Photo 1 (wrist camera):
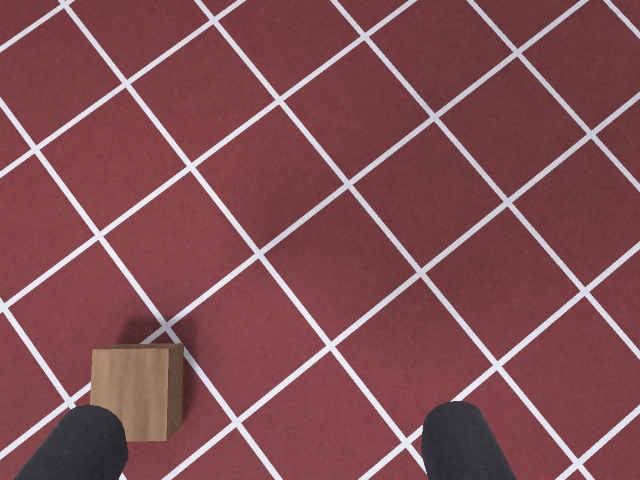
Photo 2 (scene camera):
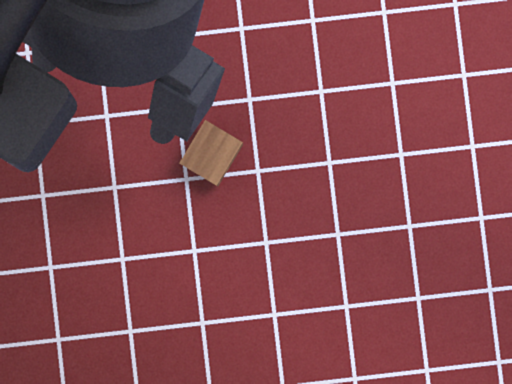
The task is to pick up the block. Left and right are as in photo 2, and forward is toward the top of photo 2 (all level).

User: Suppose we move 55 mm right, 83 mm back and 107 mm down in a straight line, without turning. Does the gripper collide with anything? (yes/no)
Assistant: yes
